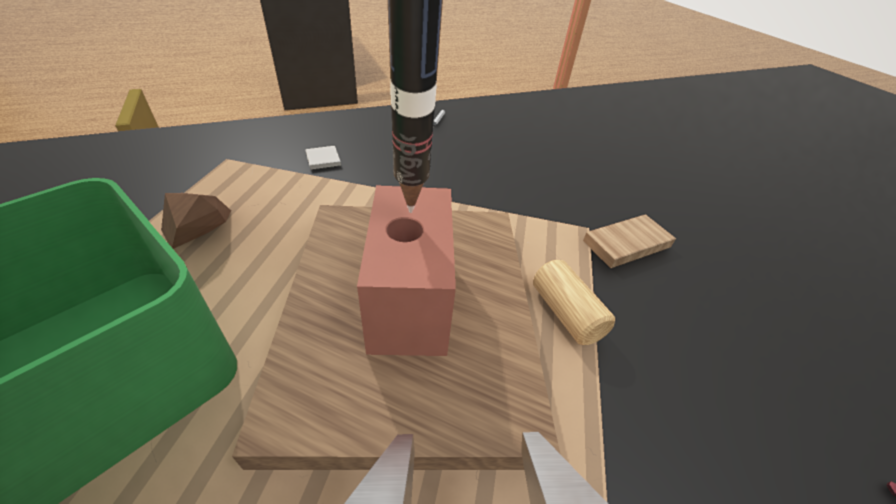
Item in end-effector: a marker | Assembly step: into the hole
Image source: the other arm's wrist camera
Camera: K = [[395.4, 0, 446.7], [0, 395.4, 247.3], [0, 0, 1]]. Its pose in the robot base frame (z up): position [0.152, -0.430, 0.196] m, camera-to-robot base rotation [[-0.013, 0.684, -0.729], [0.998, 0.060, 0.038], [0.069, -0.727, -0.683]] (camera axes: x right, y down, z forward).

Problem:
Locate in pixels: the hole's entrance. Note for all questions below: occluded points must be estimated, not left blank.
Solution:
(404, 229)
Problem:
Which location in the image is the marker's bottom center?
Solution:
(410, 211)
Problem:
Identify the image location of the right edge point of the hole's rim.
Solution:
(423, 229)
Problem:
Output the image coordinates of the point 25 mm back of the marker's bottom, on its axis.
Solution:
(411, 178)
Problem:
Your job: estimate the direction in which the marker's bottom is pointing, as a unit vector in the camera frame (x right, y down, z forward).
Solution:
[-0.09, 0.53, 0.84]
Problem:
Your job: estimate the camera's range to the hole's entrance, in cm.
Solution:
19.5 cm
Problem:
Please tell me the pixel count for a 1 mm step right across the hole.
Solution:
2.1
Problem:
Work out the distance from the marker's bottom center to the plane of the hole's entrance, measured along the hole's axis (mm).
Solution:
3.2
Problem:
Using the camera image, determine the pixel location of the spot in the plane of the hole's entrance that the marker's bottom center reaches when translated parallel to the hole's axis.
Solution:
(410, 216)
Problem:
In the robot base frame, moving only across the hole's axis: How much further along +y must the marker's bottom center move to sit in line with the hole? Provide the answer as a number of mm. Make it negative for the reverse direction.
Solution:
-2.1
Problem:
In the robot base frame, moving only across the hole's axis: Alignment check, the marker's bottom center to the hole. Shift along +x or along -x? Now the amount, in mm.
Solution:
10.0 mm +x
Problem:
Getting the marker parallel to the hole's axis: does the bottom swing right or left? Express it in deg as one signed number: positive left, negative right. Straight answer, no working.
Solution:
0
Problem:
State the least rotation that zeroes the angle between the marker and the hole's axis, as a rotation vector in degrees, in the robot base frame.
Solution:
[2, -15, 0]
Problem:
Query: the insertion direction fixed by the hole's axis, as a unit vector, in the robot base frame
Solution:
[0.00, 0.00, -1.00]
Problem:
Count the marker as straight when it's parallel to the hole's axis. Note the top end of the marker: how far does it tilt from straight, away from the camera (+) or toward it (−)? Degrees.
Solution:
-15°
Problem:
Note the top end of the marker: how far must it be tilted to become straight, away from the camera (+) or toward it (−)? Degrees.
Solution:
15°
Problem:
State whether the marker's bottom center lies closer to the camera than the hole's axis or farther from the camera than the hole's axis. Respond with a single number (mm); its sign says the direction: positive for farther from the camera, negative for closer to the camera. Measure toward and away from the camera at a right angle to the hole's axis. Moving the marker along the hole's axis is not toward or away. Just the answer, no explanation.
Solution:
9.8
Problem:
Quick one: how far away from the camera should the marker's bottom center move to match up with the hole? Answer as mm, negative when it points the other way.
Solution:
-9.8
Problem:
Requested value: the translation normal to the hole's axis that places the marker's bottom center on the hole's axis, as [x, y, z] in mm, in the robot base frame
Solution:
[10.0, -2.1, 0.0]
